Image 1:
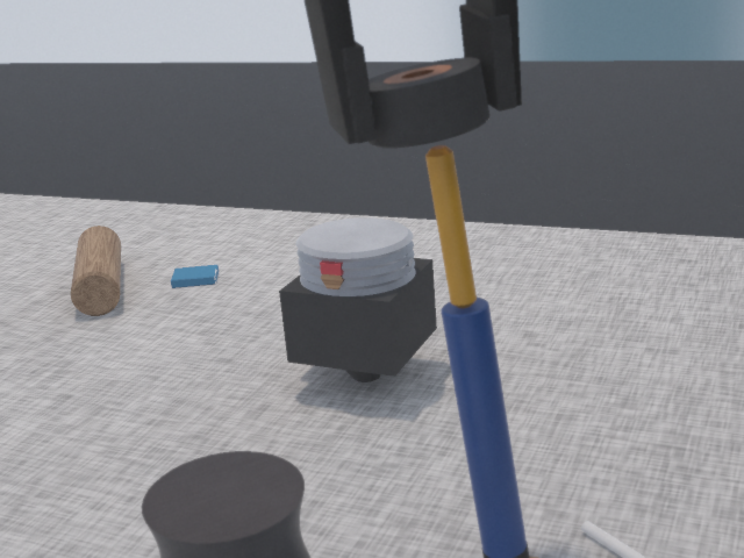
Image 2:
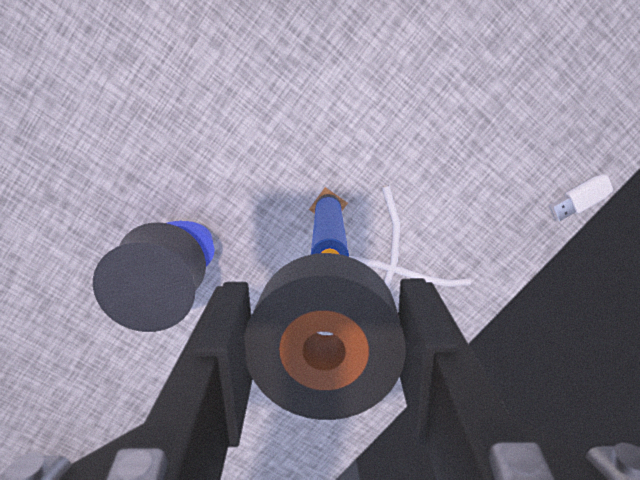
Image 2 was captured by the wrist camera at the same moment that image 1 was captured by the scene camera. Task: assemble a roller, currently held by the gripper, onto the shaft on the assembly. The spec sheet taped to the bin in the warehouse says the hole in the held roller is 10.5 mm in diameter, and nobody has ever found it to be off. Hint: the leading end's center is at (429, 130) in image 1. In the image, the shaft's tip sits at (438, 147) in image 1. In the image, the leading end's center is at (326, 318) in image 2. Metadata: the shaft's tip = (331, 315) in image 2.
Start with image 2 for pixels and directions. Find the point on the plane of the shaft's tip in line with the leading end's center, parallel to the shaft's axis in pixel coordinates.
(326, 309)
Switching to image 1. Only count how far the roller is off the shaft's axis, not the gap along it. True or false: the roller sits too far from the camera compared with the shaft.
True
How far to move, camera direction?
1.3 mm toward the camera.
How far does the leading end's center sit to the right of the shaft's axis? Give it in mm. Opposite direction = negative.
-1.9
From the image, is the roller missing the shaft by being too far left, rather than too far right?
Yes
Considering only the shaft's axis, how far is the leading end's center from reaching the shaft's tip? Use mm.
5.6 mm
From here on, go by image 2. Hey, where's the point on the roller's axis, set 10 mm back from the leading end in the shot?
(325, 335)
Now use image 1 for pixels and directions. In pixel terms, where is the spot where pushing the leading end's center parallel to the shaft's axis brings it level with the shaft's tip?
(432, 147)
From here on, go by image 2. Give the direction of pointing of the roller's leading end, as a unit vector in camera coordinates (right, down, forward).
[0.05, -0.27, 0.96]
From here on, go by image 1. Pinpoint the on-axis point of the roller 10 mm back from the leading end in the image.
(422, 98)
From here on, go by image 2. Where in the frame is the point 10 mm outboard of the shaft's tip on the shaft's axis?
(331, 331)
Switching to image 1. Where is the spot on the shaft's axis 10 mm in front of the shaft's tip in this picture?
(433, 116)
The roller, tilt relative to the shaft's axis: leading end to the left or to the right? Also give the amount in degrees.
2.1 deg right
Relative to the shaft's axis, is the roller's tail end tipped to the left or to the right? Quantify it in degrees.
2.1 deg left
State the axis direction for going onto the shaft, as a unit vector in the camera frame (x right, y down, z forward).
[0.18, 0.93, 0.32]
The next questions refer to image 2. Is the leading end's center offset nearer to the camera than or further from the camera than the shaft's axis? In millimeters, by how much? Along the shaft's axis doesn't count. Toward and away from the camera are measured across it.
1.8 mm nearer
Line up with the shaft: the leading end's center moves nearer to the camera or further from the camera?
further
